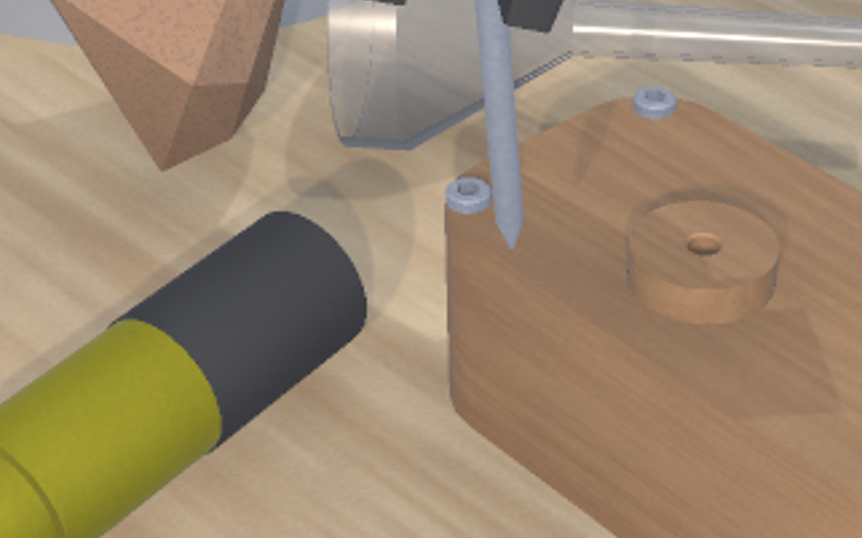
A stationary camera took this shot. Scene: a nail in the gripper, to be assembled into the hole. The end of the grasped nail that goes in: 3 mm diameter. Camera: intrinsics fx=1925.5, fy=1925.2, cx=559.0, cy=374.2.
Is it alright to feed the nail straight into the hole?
Not yet. Tilt the nail's rear end 3° right and 11° away from the camera, pivoting on its lower end. Move the nail 21.6 mm right and 18.5 mm away from the camera. Then guide it straight in.
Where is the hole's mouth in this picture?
[703, 243]
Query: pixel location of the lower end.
[511, 247]
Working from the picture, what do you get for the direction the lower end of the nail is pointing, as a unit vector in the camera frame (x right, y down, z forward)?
[0.04, 0.64, 0.77]
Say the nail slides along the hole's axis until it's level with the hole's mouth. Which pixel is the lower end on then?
[511, 333]
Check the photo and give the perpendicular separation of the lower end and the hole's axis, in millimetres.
28.4 mm
